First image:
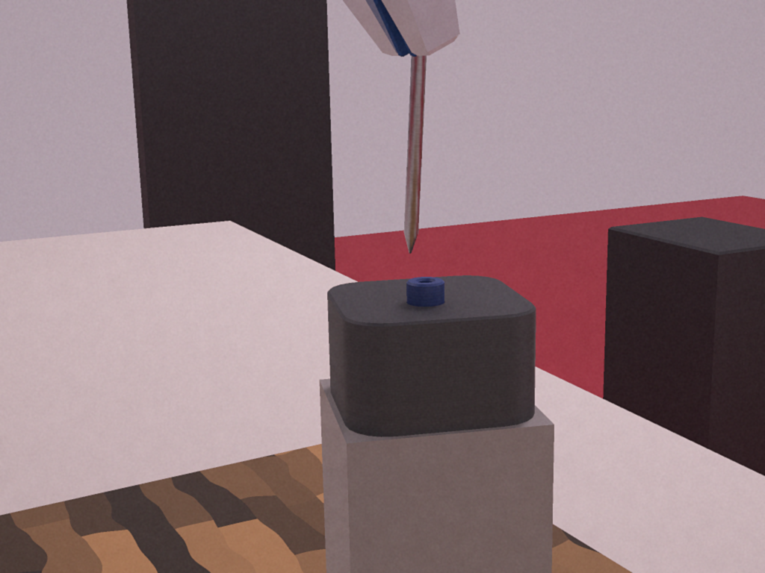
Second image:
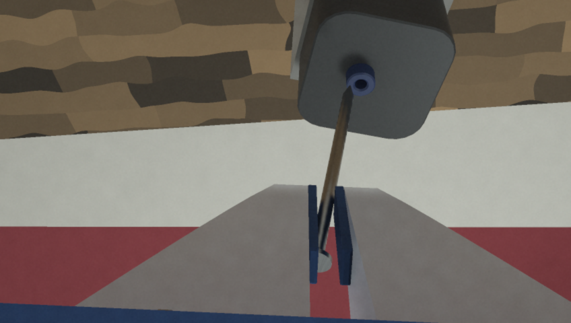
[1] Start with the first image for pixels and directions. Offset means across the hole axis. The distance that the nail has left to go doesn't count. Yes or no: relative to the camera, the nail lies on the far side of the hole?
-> No
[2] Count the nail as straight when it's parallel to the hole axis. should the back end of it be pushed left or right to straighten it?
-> left
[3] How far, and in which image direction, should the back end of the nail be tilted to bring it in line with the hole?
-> 3.3° to the left
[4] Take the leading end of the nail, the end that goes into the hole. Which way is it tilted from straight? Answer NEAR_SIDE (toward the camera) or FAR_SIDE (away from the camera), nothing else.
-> FAR_SIDE
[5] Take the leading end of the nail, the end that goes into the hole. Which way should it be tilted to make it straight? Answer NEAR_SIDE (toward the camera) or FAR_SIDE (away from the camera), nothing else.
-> NEAR_SIDE
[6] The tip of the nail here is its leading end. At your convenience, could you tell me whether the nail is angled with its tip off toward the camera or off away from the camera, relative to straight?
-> Away
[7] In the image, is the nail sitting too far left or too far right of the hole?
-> Left
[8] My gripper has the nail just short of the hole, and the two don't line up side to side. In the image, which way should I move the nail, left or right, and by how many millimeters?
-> Right, 3 mm
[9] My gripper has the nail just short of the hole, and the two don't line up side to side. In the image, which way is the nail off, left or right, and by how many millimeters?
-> Left, 3 mm
